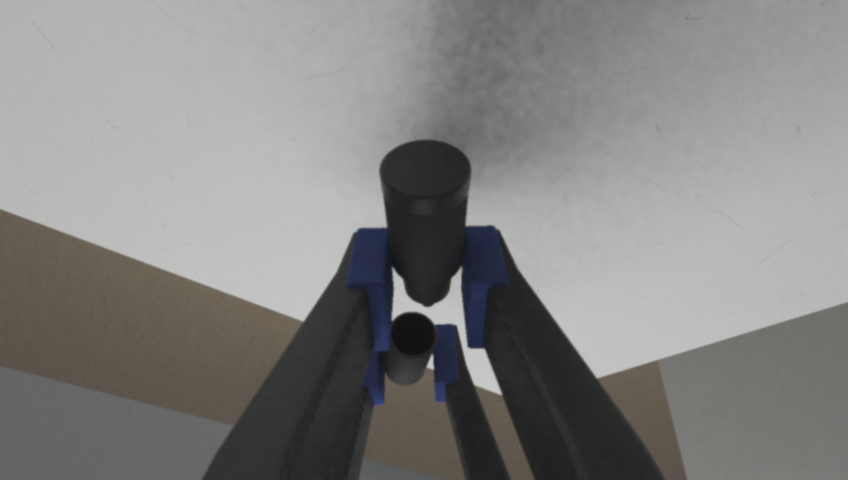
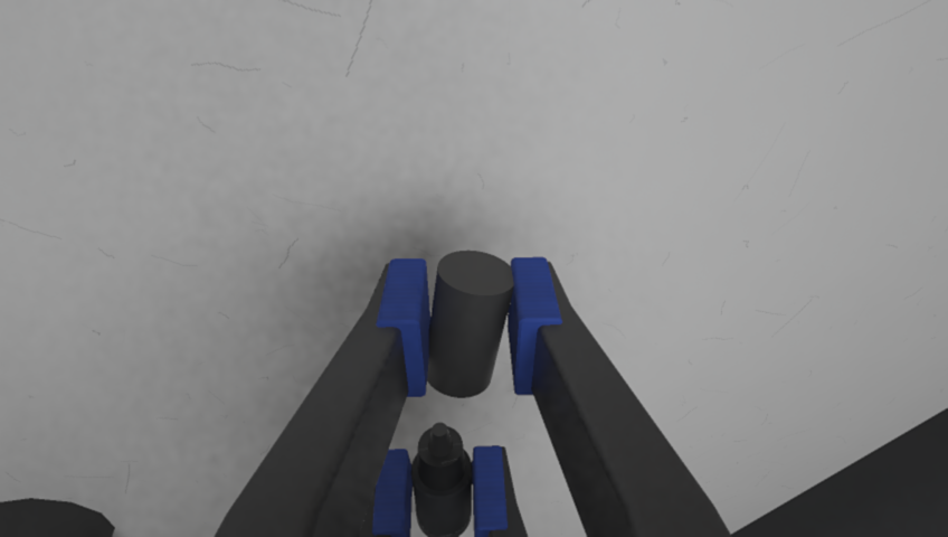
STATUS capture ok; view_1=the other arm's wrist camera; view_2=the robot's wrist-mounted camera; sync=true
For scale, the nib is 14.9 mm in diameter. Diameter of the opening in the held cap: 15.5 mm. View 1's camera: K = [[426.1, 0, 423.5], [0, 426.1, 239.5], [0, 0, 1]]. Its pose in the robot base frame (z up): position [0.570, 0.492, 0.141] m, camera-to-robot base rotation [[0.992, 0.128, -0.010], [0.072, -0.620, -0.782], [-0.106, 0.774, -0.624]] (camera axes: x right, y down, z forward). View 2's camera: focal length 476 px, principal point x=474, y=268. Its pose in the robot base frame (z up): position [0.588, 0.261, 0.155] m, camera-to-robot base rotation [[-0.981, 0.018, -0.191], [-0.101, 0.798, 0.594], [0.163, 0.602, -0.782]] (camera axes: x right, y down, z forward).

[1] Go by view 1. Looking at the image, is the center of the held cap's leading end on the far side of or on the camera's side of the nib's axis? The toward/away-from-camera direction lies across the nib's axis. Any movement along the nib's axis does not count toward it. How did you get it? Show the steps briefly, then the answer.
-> View 1: leading end at x=413, y=333, nib at x=427, y=301
View 2: leading end at x=457, y=372, nib at x=439, y=429
Let g be the gap along the axis, d the offset away from view 1's camera, and s the offset to the right in view 1
s ≈ -5.3 mm
In view 1 it looks 11.2 mm out along the axis: 0.54 g - 0.84 d - 0.03 s = 11.2
In view 2 it looks 13.4 mm out along the axis: 0.53 g + 0.84 d + 0.08 s = 13.4
Solving: g = 23.2 mm, d = 1.8 mm
=> far side
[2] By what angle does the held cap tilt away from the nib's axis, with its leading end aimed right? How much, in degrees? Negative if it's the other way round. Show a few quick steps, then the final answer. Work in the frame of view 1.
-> Leading end at x=413, y=333
30 mm back along its center line: x=405, y=362
If it were straight, that would be at x=415, y=370
The difference has a component of 10.4 px left
At about 2.48 px/mm, that's 10.4 / 2.48 = 4.2 mm
Its tail end leans asin(4.2 / 30) = 8° that way, so its leading end points right
=> 8
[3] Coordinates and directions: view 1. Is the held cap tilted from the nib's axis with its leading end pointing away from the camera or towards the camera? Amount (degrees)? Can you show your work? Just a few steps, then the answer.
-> Leading end at x=413, y=333
30 mm back along its center line: x=405, y=362
If it were straight, that would be at x=415, y=370
The difference has a component of 7.4 px away from the camera
At about 2.35 px/mm, that's 7.4 / 2.35 = 3.1 mm
Its tail end leans asin(3.1 / 30) = 6° that way, so its leading end points towards the camera
=> towards, 6°
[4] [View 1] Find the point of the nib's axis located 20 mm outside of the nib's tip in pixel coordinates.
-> x=428, y=333
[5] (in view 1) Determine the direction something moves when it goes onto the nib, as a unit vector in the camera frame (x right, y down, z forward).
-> [-0.02, -0.65, -0.76]
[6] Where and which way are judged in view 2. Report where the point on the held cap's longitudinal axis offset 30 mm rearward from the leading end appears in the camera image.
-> x=476, y=276
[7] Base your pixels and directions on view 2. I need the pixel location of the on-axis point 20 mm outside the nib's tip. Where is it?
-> x=437, y=385
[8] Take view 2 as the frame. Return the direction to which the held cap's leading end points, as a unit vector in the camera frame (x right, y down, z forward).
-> [-0.15, 0.83, 0.54]
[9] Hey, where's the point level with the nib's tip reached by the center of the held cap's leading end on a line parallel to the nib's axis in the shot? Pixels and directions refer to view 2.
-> x=458, y=423
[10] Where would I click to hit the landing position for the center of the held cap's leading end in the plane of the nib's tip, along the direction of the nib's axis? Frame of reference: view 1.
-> x=410, y=297
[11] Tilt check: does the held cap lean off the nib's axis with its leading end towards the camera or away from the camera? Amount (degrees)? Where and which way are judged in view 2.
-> towards, 6°
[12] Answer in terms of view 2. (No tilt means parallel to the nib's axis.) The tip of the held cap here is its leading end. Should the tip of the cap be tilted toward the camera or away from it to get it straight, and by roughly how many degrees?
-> Away from the camera, 6°
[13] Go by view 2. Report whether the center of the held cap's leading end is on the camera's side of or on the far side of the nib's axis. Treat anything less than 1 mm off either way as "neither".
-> far side
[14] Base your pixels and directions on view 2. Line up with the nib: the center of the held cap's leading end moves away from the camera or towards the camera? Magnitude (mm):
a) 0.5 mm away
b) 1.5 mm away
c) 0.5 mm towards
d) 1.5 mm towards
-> d
